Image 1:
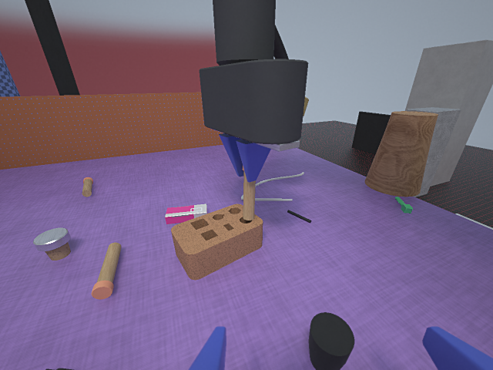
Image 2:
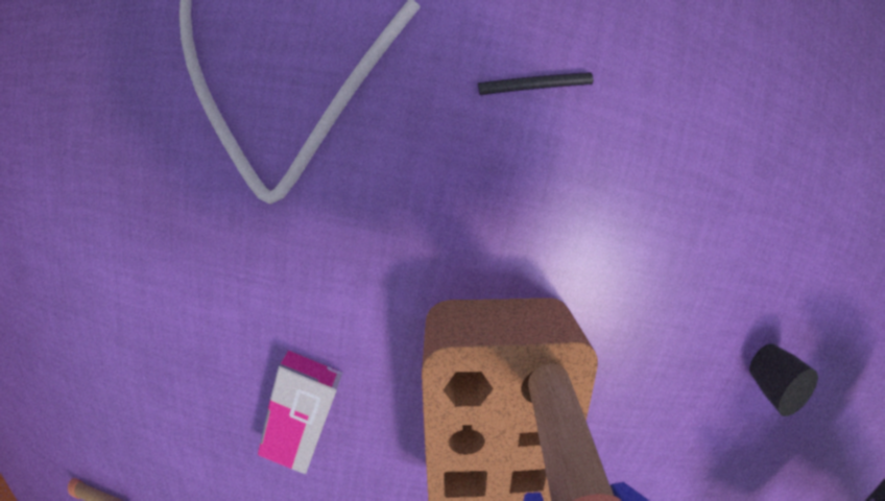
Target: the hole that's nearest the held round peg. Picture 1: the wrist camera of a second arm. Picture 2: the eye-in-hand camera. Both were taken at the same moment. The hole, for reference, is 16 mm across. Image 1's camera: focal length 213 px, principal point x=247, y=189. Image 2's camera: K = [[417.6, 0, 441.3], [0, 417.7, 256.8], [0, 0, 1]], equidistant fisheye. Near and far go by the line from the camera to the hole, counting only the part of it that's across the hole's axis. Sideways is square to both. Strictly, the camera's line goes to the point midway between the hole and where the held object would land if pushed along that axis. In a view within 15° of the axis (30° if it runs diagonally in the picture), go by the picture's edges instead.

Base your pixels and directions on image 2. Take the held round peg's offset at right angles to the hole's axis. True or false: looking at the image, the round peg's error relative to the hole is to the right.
True
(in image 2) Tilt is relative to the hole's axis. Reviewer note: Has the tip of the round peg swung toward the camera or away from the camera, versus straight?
The tip has swung 6.7° away from the camera.
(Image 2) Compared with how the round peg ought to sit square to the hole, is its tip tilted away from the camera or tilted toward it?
Away from the camera
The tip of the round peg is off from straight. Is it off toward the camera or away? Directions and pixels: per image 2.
away
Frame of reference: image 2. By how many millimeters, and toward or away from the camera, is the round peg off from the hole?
2.8 mm toward the camera.
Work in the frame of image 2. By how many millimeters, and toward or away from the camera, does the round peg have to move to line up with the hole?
2.8 mm away from the camera.
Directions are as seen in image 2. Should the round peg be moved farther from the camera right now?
Yes
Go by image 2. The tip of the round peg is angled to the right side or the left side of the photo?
It is angled to the right side.
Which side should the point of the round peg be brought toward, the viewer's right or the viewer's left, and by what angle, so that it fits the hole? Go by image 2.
The viewer's left, 2.1°
